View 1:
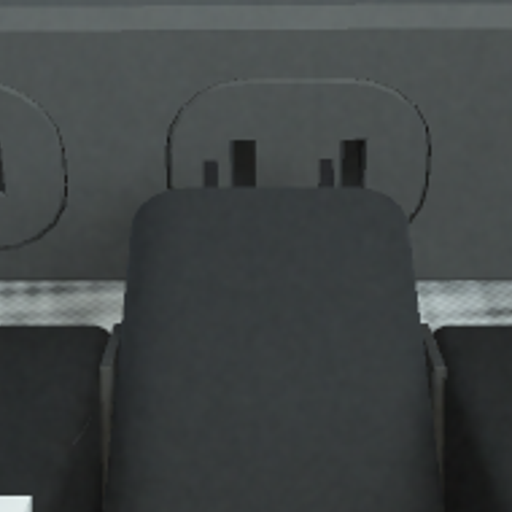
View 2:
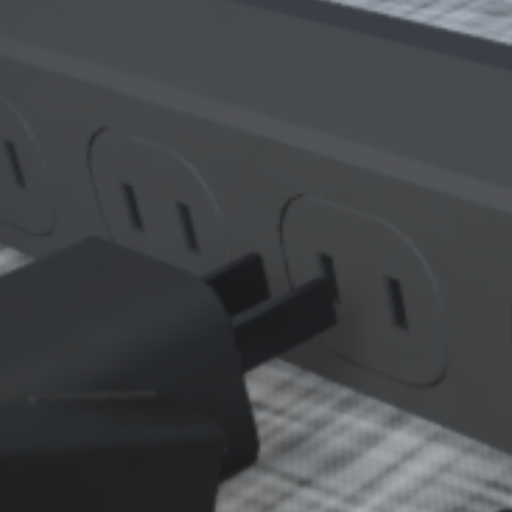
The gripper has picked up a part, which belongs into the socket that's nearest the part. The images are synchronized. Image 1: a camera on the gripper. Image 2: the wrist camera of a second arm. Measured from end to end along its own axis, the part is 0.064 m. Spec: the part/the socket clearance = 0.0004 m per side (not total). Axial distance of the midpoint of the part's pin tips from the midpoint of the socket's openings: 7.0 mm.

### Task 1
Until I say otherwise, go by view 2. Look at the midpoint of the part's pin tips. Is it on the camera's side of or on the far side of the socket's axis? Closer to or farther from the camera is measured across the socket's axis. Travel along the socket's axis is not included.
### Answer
Far side

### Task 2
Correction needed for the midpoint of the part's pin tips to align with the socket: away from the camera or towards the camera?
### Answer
Towards

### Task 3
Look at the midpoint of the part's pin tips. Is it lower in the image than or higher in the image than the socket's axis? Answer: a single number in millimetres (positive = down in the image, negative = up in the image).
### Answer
-4.5

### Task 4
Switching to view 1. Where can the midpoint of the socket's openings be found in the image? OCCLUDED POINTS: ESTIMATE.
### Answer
(297, 167)

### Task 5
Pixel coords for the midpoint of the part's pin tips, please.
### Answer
(268, 180)

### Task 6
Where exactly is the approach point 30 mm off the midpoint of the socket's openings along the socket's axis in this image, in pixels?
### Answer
(304, 337)

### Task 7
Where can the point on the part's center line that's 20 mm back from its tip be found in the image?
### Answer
(269, 294)

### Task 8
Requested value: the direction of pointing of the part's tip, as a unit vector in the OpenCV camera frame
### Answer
[0.02, -0.60, 0.80]

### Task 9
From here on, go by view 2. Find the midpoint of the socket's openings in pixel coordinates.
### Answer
(362, 292)

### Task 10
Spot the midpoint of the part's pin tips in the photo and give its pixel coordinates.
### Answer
(297, 286)

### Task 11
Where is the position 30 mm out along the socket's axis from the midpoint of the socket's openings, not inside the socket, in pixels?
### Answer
(166, 397)

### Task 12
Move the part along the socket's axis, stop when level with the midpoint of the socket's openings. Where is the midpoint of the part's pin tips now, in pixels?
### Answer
(339, 264)

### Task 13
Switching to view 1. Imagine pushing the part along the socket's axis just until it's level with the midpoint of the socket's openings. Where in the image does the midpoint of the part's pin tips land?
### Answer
(267, 145)

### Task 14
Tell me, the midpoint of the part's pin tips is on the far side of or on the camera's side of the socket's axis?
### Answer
Camera's side

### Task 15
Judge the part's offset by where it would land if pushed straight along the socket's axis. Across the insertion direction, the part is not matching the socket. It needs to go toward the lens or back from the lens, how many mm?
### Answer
Back from the lens, 3.2 mm.
